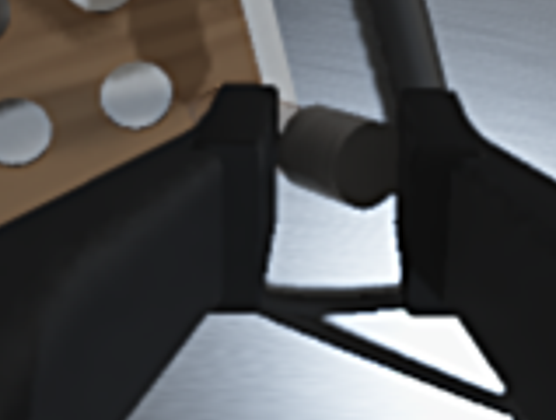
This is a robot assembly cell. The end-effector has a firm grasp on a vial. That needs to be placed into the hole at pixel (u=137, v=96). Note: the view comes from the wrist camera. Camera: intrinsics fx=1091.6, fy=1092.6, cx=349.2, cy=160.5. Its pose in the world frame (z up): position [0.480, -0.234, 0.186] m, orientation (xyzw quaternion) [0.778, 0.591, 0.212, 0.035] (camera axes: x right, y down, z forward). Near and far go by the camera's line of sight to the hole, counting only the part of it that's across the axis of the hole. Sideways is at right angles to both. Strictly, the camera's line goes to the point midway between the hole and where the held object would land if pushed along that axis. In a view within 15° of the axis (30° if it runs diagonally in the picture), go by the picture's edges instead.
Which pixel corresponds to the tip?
[193, 107]

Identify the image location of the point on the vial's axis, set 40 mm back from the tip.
[355, 161]

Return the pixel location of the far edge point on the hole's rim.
[153, 126]

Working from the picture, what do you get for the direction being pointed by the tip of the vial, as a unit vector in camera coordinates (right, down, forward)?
[-0.62, -0.21, 0.76]

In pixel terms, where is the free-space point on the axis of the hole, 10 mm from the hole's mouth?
[145, 114]

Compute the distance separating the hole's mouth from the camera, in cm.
17.1 cm

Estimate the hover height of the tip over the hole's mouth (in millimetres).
1.7 mm

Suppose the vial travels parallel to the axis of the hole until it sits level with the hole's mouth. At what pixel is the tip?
[191, 104]

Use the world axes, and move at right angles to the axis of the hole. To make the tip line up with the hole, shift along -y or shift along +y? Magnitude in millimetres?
-y, 7.6 mm

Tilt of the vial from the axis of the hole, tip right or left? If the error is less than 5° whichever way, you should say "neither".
left

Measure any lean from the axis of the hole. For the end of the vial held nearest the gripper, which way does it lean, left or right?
right

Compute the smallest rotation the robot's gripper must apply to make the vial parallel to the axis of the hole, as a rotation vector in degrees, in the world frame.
[22, -2, 0]

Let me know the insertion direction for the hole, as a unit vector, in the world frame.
[0.00, 0.00, -1.00]

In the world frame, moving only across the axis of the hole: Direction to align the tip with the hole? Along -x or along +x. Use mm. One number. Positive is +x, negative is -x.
-3.7

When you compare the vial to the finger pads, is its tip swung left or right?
left

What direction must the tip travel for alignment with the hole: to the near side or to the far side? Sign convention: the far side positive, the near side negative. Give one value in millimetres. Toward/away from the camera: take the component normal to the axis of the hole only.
-5.1

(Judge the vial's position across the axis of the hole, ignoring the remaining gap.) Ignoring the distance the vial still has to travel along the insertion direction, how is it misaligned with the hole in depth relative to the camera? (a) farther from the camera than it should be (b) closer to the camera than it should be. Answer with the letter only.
a

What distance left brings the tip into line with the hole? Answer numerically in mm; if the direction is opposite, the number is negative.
6.8

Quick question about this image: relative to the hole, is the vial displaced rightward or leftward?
It's displaced rightward.
